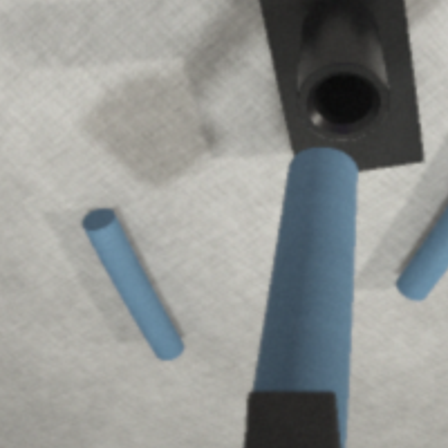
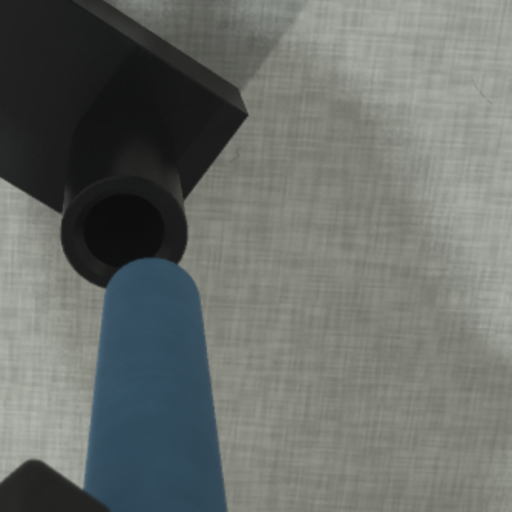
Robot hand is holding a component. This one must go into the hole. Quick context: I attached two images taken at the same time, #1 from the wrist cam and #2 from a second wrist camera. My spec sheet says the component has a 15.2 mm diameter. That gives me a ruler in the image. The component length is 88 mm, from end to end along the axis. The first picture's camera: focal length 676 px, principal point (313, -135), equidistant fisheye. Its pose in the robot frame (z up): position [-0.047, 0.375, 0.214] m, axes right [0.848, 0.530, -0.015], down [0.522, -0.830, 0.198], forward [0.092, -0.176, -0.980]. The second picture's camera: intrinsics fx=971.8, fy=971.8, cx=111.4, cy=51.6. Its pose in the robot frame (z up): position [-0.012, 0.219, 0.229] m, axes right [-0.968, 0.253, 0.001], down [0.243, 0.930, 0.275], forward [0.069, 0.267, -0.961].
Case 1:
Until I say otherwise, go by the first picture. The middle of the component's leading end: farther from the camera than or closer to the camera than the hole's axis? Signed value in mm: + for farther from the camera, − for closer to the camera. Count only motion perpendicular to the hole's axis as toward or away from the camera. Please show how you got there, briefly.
The first picture: tip at (322, 172), hole at (343, 103)
The second picture: tip at (152, 304), hole at (124, 235)
Let g be the gap along the axis, d the offset away from the first picture's camera, and s the offset to the right in the first picture
s ≈ -5.2 mm
In the first picture it looks 15.2 mm out along the axis: 0.52 g + 0.85 d + 0.02 s = 15.2
In the second picture it looks 10.6 mm out along the axis: 0.45 g - 0.61 d + 0.65 s = 10.6
Solving: g = 30.3 mm, d = -0.5 mm
=> -0.5
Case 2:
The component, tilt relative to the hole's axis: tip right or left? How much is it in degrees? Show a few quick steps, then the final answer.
Tip at (322, 172)
50 mm back along its center line: (303, 369)
If it were straight, that would be at (321, 353)
The difference has a component of 19.5 px left
At about 6.3 px/mm, that's 19.5 / 6.3 = 3.1 mm
Its back end leans asin(3.1 / 50) = 4° that way, so its tip points right
=> 4 degrees right
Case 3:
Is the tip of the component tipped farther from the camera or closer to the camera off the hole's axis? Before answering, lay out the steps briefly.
If it were straight, the component would be seen about 37° from end-on
It's seen about 44° from end-on
Its back end leans 44 - 37 = 7° farther from the camera, so its tip points closer to the camera
=> closer
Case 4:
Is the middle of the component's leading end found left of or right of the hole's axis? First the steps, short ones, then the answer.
Tip at (322, 172), hole at (343, 103)
Gap along the axis ≈ 30.2 mm
Pushed straight in, it lands at (323, 102)
Its miss has a component of 20.3 px left
Scale that way ≈ 3.92 px/mm
Offset = 20.3 / 3.92 = 5.2 mm
=> left
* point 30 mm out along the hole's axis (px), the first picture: (346, 174)
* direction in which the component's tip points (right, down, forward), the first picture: [0.07, -0.30, 0.95]
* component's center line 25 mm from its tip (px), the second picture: (152, 383)
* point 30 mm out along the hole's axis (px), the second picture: (126, 322)
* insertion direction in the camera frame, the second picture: [0.00, -0.28, 0.96]
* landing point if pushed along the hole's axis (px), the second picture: (145, 218)
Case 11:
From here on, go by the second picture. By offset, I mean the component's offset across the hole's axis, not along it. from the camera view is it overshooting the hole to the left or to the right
to the right
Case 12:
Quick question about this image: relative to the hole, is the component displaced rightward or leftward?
It's displaced rightward.
